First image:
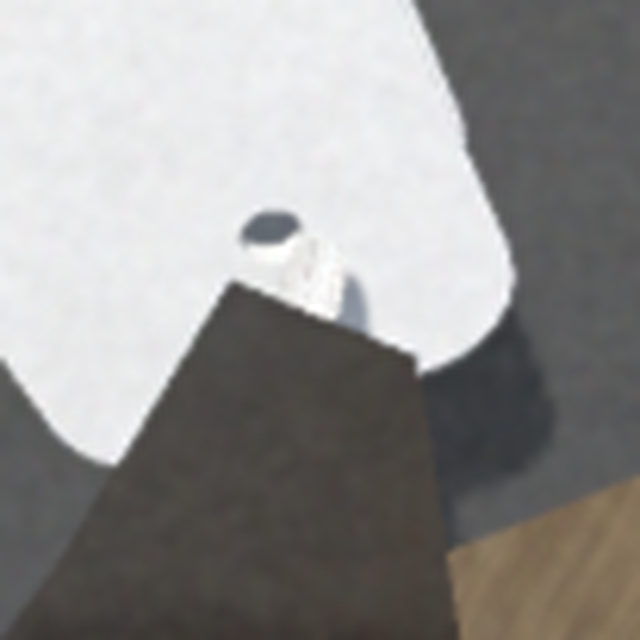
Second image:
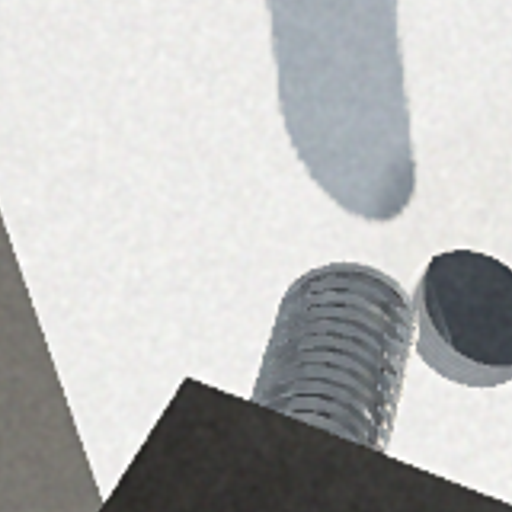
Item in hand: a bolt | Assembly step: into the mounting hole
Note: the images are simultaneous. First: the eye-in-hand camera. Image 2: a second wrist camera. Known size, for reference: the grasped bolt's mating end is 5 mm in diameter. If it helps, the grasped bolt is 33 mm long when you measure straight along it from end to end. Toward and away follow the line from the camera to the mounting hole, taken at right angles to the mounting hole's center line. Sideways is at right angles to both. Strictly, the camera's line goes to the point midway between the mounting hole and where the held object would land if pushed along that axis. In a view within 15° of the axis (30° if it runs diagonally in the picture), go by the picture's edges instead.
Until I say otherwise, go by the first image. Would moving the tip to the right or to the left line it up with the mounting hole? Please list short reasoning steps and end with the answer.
Tip at [318, 261], mounting hole at [272, 236]
Gap along the axis ≈ 2.9 mm
Pushed straight in, it lands at [313, 238]
Its miss has a component of 40.2 px to the right
Scale that way ≈ 12.52 px/mm
Offset = 40.2 / 12.52 = 3.2 mm
Answer: Left

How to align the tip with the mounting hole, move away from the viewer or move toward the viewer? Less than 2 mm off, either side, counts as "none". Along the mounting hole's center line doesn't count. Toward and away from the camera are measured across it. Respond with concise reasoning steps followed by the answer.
The first image: tip at [318, 261], mounting hole at [272, 236]
The second image: tip at [350, 319], mounting hole at [470, 319]
Let g be the gap along the axis, d the offset away from the first image's camera, and s the offset to the right in the first image
s ≈ 3.2 mm
In the first image it looks 2.6 mm out along the axis: 0.62 g + 0.79 d - 0.02 s = 2.6
In the second image it looks 2.9 mm out along the axis: 0.53 g - 0.59 d + 0.61 s = 2.9
Solving: g = 3.0 mm, d = 1.1 mm
Answer: none

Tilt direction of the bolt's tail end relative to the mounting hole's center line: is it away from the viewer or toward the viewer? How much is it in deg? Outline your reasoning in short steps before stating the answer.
Tip at [318, 261]
10 mm back along its center line: [300, 333]
If it were straight, that would be at [336, 346]
The difference has a component of 16.0 px toward the viewer
At about 10.21 px/mm, that's 16.0 / 10.21 = 1.6 mm
Its tail end leans asin(1.6 / 10) = 9° that way, so its tip points away from the viewer
Answer: Toward, 9 deg
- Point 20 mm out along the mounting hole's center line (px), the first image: [303, 411]
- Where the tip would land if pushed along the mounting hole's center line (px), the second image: [384, 287]

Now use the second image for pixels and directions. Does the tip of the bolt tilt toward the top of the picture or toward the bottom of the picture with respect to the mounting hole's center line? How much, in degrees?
Up, 16 deg

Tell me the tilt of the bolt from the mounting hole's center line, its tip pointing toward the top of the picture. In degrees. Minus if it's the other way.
16
